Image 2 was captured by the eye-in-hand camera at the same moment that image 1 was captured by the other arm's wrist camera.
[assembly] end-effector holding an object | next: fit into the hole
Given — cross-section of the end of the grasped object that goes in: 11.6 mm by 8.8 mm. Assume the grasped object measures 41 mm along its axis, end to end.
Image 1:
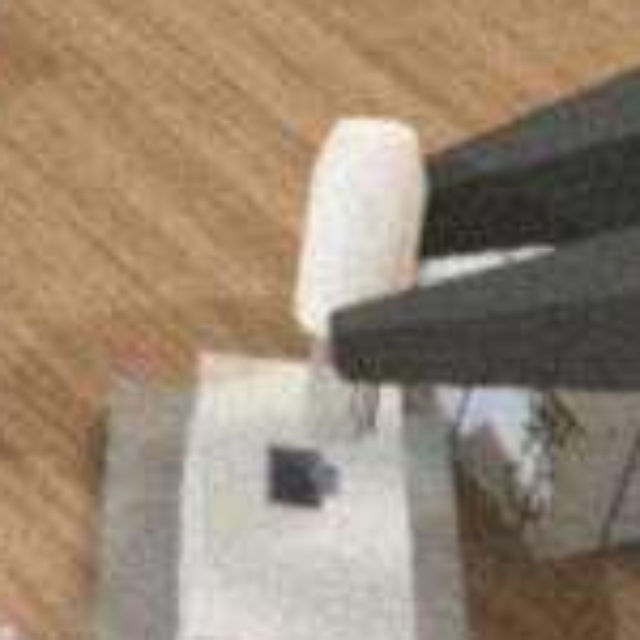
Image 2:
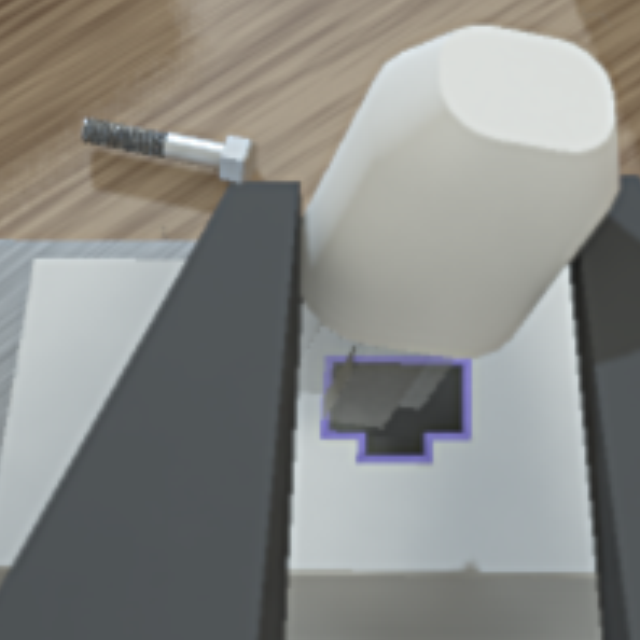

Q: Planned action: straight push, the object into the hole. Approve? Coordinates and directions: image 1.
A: Not yet. Tilt the object's back end 5° right and 20° closer to the camera, pivoting on its leading end. Turn it 2° clockwise, as seen from its back end. Shift the object 3.3 mm left and 2.4 mm farther from the camera. Then push it straight in.
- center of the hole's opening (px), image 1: [295, 476]
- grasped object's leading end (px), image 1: [330, 429]
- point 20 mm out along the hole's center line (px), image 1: [321, 365]
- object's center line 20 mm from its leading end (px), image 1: [352, 288]
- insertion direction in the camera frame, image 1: [-0.10, 0.66, 0.74]
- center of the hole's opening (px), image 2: [396, 397]
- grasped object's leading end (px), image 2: [352, 364]
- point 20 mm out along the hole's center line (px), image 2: [382, 283]
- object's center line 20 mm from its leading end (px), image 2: [428, 244]
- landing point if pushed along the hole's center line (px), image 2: [362, 426]
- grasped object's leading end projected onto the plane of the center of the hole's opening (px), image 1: [315, 492]
